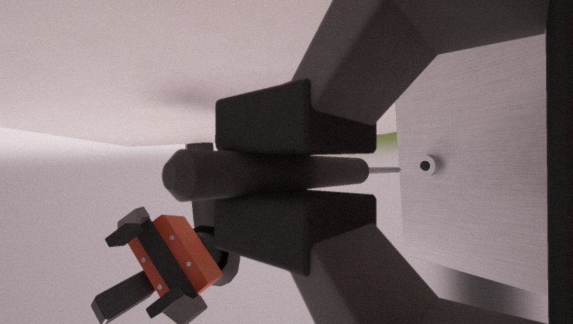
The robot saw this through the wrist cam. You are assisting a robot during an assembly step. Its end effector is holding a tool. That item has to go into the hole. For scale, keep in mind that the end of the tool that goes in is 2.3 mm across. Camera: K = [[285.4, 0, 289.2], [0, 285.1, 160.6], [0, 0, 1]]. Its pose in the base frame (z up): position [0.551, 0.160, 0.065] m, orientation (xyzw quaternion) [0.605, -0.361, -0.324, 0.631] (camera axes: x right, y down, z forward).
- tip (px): (400, 169)
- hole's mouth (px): (424, 165)
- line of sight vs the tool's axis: 19 deg
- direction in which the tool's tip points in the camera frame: [0.64, 0.01, 0.77]
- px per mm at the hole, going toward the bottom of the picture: 2.2
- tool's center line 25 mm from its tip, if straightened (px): (357, 174)
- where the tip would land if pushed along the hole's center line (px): (427, 166)
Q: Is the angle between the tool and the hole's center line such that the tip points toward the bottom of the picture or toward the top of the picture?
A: down
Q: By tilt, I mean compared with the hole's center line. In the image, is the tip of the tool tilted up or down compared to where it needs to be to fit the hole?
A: down
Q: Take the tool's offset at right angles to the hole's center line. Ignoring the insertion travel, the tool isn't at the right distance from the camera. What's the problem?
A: It's too close to the camera.
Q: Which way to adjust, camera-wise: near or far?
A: Far.
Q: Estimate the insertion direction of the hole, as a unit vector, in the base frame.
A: [0.00, -1.00, 0.00]
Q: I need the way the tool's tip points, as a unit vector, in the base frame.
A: [-0.31, -0.95, 0.06]
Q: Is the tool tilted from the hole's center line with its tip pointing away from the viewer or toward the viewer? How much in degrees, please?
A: 19 deg away
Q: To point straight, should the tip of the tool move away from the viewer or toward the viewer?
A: toward
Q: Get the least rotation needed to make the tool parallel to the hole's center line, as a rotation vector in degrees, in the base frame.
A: [4, 0, 18]
